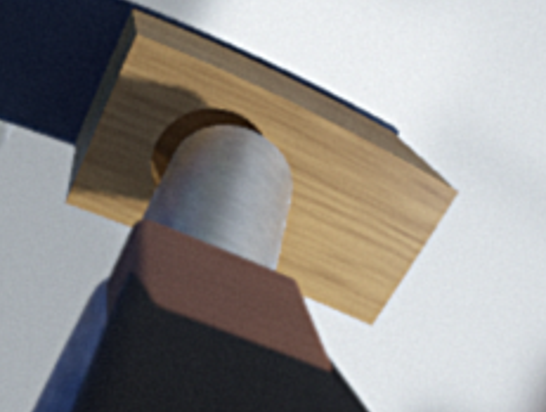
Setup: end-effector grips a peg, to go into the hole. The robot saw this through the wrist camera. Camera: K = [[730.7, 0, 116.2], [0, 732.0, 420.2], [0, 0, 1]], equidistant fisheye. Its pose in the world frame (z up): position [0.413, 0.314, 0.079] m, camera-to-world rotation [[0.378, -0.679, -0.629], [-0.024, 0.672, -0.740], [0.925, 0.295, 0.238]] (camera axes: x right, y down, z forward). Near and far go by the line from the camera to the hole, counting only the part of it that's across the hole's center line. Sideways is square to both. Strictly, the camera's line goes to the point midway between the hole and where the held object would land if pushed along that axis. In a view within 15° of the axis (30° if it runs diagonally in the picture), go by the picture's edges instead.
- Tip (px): (230, 181)
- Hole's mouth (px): (211, 165)
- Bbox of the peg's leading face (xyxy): [170, 125, 292, 232]
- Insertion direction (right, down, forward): [0.00, -0.63, 0.78]
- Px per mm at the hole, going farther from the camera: 5.2
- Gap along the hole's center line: 7 mm
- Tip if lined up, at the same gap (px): (216, 179)
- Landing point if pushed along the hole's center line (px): (225, 167)
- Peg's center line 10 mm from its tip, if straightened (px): (239, 203)
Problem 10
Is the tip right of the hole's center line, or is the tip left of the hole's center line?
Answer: Right
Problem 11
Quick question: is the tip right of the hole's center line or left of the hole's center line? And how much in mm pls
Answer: 2 mm right
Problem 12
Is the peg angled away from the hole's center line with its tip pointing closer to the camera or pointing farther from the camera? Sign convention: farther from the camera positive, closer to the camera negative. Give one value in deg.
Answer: -3.5
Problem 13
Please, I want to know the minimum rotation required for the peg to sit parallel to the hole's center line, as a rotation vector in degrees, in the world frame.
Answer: [12, -1, -16]
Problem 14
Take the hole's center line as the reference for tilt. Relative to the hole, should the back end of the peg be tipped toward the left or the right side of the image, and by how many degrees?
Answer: Toward the right side, 19.9 degrees
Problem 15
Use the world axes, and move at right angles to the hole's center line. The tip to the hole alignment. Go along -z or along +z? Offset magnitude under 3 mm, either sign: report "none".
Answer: none
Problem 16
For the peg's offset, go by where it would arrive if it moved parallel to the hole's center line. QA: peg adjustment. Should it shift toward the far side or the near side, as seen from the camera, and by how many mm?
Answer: Near side, 1 mm
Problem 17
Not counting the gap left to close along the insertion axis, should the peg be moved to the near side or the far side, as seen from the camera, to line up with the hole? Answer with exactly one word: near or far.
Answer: near
